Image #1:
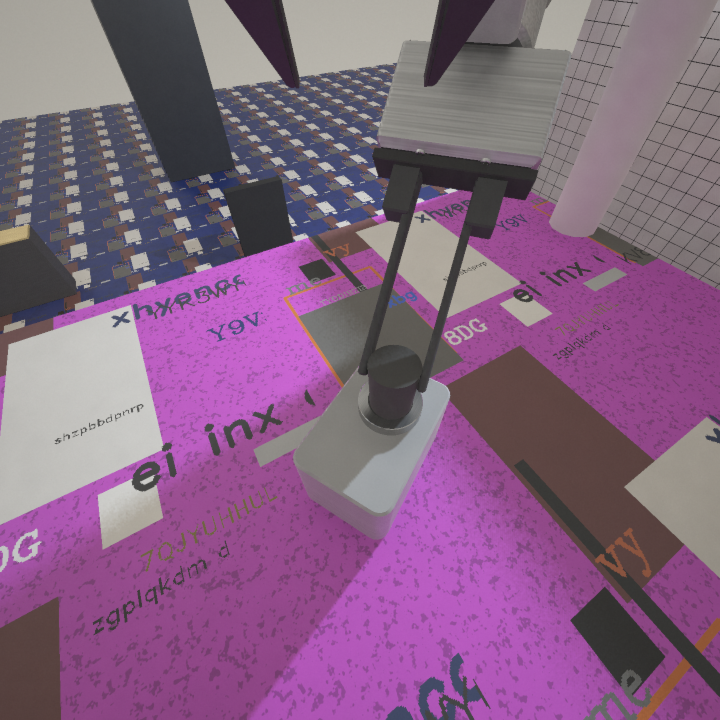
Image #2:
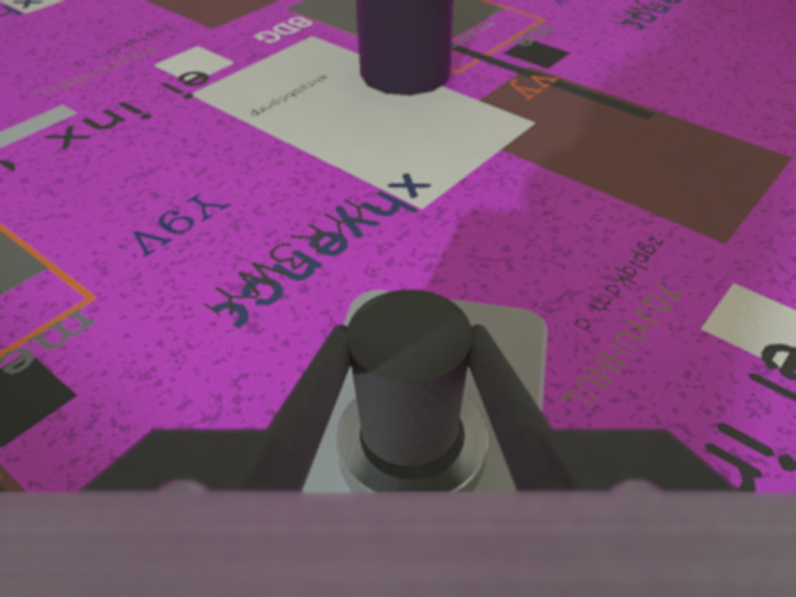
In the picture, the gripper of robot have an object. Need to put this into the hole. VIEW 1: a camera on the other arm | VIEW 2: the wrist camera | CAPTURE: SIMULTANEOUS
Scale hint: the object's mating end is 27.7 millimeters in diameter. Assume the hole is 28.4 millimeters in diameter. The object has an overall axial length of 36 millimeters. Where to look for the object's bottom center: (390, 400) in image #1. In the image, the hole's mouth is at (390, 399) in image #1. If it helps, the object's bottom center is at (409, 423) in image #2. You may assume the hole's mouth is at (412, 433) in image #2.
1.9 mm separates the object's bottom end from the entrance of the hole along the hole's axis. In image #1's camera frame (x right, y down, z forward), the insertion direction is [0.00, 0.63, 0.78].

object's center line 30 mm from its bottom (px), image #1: (394, 372)
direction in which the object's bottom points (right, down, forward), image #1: [0.00, 0.63, 0.78]
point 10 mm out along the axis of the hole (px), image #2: (412, 410)
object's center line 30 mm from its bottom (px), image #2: (409, 349)
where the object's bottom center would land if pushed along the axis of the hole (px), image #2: (409, 427)
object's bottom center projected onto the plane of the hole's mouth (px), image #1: (390, 402)
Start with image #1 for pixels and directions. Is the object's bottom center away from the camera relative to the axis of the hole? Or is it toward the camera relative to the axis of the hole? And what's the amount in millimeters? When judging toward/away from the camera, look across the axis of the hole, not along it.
toward, 1.8 mm
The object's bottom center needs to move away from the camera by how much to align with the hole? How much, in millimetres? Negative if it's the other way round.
1.8
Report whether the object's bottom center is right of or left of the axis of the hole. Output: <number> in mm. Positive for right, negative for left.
0.4
